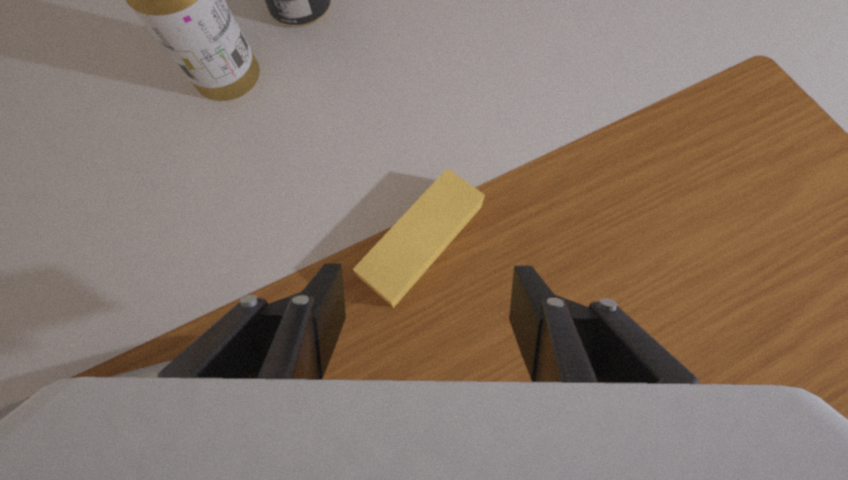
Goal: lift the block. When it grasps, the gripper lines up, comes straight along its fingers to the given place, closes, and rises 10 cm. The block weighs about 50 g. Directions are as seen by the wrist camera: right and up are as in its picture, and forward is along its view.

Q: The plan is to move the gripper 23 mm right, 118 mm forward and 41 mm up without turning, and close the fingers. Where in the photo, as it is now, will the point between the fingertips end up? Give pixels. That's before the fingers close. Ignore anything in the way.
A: (460, 209)

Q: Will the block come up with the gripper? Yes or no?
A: No

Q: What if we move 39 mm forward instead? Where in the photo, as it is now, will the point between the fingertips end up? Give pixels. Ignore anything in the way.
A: (427, 281)

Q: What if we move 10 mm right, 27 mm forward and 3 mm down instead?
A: (448, 290)

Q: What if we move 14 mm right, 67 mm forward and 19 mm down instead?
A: (451, 310)

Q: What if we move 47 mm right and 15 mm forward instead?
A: (541, 287)

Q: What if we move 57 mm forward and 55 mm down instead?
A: (426, 382)

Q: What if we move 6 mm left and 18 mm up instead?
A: (411, 246)

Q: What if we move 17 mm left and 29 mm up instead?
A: (383, 215)
